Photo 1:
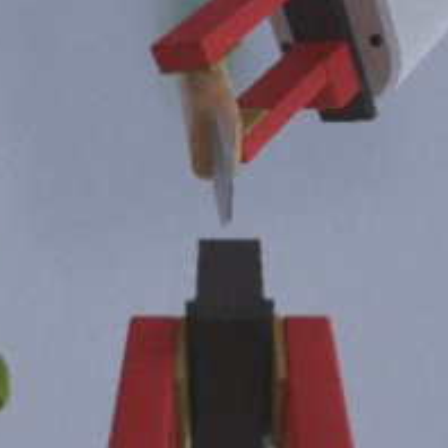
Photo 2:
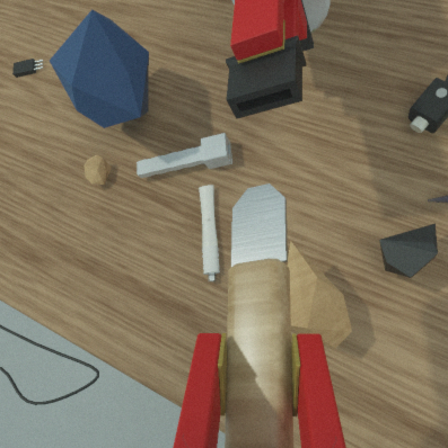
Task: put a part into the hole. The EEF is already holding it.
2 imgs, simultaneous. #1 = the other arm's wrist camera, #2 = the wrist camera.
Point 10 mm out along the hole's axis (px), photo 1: [229, 282]
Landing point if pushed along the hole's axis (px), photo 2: [263, 100]
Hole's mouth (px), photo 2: [264, 100]
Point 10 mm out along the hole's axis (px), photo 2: [263, 117]
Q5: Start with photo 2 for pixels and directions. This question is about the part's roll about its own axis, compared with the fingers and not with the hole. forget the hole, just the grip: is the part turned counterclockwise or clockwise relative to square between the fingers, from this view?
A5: counterclockwise
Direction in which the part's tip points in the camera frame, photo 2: [0.01, -0.95, 0.30]
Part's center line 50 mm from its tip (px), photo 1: [212, 126]
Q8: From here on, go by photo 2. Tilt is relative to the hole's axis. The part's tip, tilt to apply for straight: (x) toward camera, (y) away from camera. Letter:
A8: y
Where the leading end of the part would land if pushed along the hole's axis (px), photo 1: [230, 310]
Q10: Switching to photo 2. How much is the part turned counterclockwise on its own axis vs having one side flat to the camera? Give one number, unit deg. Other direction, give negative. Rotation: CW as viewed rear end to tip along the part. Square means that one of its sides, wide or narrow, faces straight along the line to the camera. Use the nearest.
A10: +22
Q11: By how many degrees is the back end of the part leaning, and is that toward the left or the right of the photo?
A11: 3°, toward the right.
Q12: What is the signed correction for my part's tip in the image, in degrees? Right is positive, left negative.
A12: 3°
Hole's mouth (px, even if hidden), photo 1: [229, 308]
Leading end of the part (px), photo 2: [258, 186]
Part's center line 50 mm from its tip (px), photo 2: [258, 304]
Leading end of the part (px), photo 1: [229, 203]
